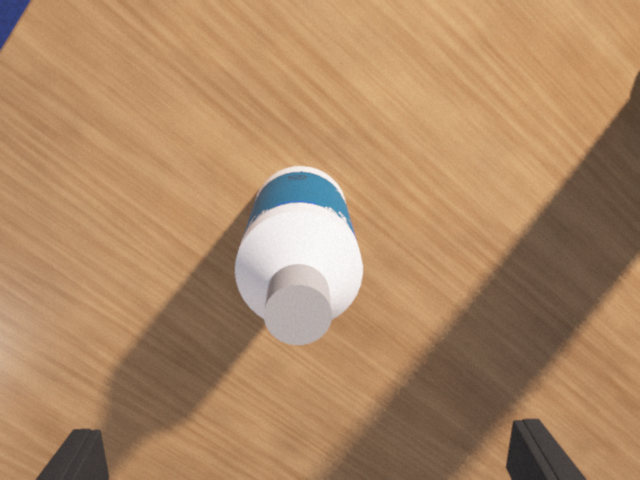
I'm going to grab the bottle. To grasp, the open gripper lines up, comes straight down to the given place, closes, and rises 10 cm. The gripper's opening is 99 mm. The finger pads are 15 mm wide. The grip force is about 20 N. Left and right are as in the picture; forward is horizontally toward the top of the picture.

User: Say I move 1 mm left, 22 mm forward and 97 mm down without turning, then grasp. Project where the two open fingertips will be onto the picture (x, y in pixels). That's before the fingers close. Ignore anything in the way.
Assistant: (183, 234) and (425, 231)

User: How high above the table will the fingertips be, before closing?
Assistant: 134 mm

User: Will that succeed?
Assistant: No.

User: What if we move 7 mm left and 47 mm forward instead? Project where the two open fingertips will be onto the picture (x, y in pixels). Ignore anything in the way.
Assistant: (42, 278) and (506, 271)

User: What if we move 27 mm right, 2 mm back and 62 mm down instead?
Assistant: (244, 330) and (516, 325)
